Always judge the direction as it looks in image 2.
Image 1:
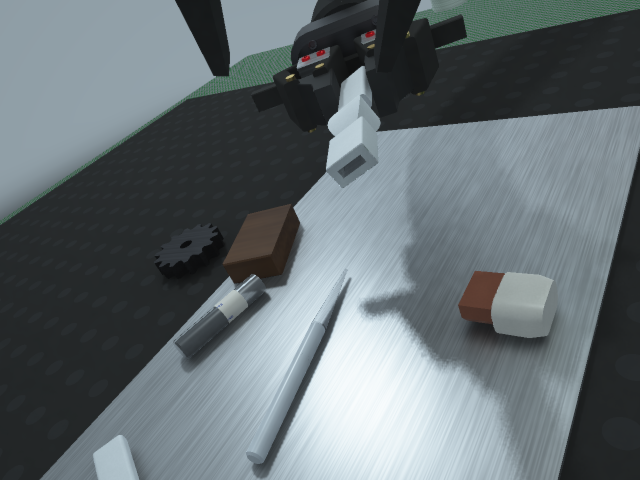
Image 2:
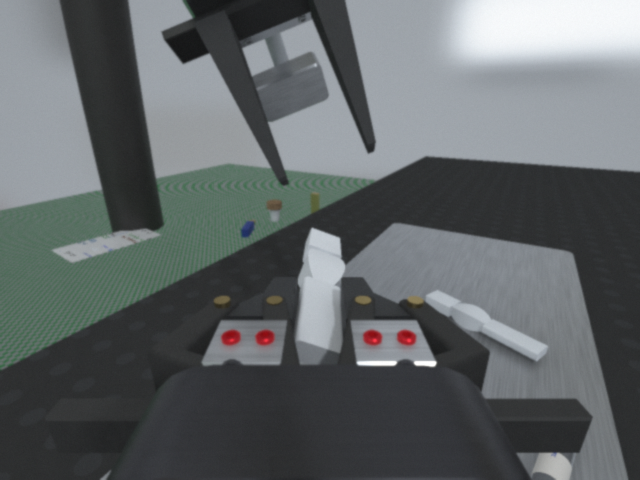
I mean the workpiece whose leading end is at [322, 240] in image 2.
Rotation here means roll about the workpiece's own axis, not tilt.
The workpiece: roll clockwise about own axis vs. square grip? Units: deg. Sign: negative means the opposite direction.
21

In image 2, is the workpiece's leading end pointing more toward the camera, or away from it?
Away

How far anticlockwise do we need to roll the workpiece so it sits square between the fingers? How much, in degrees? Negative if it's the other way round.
21
